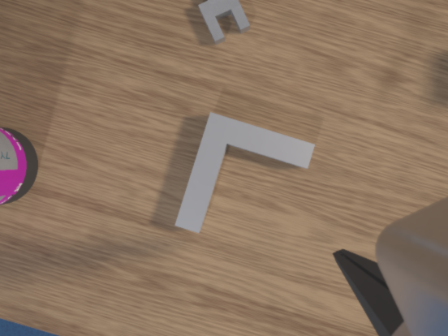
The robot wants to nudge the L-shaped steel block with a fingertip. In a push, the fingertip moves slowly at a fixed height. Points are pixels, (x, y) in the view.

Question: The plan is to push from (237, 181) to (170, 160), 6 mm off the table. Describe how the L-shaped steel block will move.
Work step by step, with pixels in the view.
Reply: In the view, it goes mostly left.
The center of mass is at (232, 160).
The push's line passes below the center of mass.
Pushing left, below the center of mass, turns it clockwise.
Answer: It slides, and turns clockwise by about 30° (seen from above).
